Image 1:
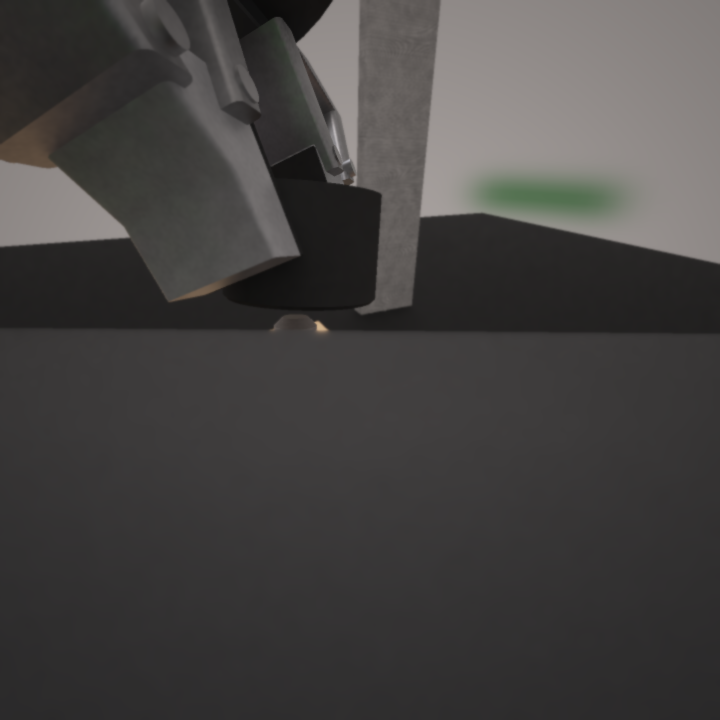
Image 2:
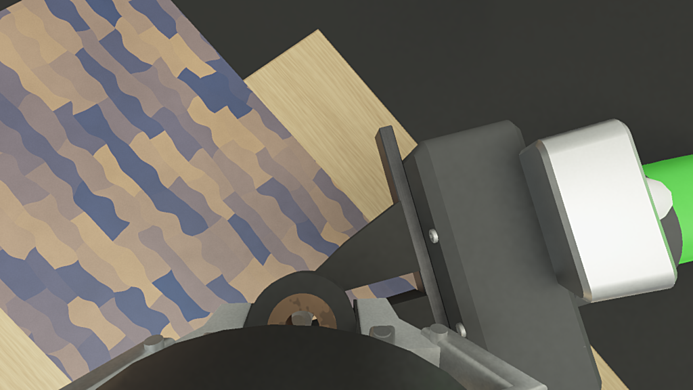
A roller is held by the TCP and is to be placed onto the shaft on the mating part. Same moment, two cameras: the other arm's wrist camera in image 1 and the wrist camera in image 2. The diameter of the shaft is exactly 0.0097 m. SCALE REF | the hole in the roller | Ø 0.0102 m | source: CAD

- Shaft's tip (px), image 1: (295, 316)
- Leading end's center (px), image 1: (301, 297)
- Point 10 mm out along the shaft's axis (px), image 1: (293, 271)
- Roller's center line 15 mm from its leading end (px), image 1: (301, 223)
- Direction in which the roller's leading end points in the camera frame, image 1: [-0.05, 0.95, 0.30]
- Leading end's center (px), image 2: (306, 316)
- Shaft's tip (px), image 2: (297, 323)
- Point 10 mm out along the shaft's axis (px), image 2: (294, 330)
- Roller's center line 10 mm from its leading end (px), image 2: (304, 322)
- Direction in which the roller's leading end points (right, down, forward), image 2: [-0.04, 0.16, 0.99]
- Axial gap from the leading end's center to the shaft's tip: 4.8 mm
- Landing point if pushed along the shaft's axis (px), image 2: (307, 314)
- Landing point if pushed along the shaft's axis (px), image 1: (302, 320)
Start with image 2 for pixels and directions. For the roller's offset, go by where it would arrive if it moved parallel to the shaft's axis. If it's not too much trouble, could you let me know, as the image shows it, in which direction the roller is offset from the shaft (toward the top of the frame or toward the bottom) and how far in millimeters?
Toward the top of the frame, 3.1 mm
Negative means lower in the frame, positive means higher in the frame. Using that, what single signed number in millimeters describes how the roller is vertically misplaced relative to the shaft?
+3.1 mm
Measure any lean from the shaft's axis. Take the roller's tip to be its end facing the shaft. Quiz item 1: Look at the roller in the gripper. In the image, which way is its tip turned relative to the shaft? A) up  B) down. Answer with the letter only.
B
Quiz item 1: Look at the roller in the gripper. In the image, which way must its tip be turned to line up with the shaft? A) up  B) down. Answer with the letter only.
A
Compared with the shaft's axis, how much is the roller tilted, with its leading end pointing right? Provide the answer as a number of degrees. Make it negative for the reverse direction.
0
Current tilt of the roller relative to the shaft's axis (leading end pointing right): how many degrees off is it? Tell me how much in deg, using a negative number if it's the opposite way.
0
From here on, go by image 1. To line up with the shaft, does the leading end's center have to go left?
Yes
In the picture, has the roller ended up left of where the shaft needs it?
No
